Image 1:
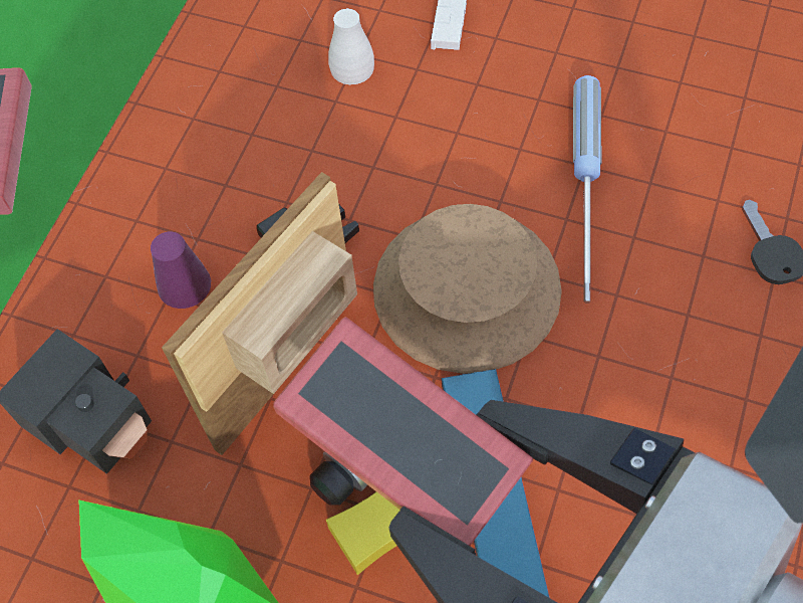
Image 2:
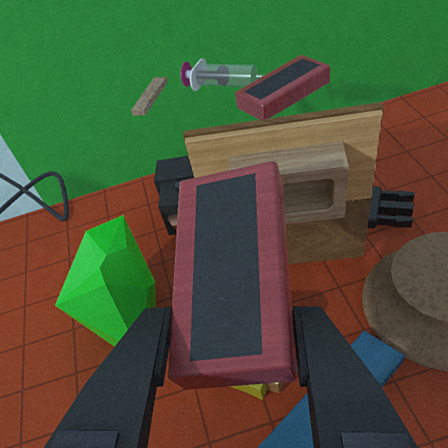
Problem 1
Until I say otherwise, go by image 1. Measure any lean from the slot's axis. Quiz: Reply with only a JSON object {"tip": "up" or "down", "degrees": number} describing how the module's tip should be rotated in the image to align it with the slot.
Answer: {"tip": "down", "degrees": 4}
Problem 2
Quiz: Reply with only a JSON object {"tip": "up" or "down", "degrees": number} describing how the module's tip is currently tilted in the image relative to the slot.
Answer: {"tip": "up", "degrees": 4}
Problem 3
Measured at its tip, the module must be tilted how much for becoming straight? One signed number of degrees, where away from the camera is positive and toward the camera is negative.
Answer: +10°
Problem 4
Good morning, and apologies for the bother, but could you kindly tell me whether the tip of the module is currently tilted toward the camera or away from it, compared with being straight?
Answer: Toward
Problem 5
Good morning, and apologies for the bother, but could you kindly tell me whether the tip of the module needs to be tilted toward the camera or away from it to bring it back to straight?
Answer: Away
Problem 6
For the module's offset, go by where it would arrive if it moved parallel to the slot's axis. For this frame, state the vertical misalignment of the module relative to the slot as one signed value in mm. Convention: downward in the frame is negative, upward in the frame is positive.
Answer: -13.2 mm
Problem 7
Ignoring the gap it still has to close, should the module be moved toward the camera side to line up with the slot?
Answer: No
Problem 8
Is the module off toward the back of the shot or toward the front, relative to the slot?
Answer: Toward the front
